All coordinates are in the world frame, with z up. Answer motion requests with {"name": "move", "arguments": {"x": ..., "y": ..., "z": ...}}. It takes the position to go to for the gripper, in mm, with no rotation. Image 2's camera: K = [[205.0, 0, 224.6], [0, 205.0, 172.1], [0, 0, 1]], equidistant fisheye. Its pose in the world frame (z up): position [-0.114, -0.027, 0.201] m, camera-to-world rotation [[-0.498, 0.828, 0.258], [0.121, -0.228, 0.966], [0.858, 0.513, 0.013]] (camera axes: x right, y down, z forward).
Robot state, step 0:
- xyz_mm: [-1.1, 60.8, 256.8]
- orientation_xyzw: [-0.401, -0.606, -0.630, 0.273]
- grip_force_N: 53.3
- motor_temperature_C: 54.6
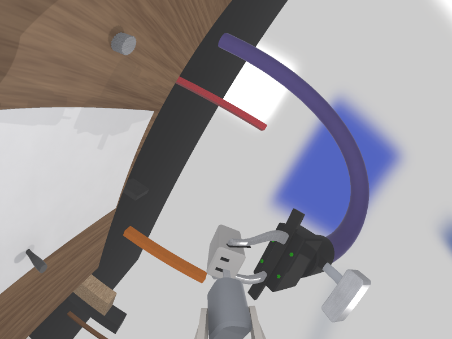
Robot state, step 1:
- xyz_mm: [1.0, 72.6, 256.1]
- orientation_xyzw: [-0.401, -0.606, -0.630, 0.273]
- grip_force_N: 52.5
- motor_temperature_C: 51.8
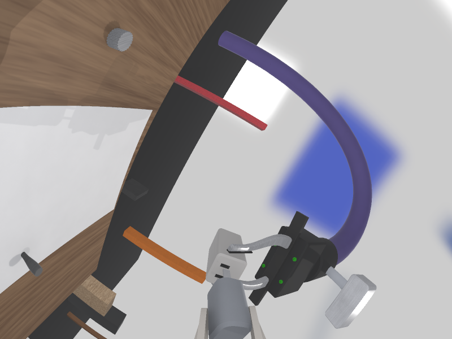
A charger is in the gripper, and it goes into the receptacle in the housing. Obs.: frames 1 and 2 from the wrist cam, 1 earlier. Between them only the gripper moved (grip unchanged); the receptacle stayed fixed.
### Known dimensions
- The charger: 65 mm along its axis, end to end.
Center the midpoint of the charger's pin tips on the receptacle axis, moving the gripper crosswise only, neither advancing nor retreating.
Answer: {"name": "move", "arguments": {"x": -0.3, "y": 72.7, "z": 254.4}}

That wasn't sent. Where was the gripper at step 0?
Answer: [-1.1, 60.8, 256.8]
